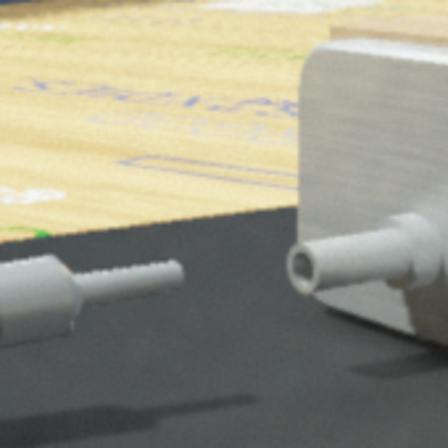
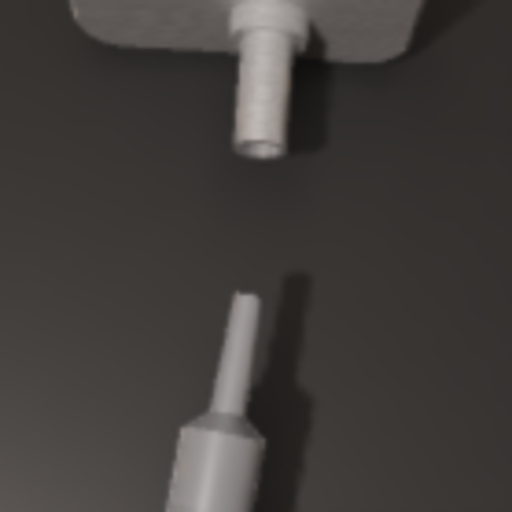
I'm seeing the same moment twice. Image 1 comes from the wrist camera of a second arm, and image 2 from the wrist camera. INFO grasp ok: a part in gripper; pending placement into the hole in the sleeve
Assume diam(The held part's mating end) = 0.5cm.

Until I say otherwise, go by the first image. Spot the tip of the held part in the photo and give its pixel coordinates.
(177, 275)

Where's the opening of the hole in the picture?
(302, 268)

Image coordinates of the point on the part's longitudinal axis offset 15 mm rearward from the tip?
(86, 291)

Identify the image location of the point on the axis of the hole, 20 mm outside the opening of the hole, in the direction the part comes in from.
(194, 285)

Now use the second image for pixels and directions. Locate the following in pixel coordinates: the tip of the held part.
(248, 297)

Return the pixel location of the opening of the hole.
(259, 149)

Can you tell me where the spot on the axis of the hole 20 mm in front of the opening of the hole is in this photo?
(249, 279)

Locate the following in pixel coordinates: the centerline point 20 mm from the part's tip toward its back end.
(223, 436)

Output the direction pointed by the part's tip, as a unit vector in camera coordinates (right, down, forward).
[0.18, -0.98, 0.03]

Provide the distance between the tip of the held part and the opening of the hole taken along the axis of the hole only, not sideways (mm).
23

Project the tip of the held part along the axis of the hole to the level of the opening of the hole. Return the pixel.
(260, 144)

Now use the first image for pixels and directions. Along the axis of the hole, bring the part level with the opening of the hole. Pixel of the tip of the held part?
(303, 255)

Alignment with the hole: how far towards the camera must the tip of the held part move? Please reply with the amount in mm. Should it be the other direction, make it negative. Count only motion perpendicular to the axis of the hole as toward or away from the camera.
-1

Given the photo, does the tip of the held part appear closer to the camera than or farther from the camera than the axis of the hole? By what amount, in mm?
1 mm closer

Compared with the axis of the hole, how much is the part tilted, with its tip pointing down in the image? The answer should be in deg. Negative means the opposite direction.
-1

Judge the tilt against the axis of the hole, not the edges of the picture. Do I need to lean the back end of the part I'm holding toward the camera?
Yes.

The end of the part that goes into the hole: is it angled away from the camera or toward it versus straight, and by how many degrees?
Toward the camera, 6°
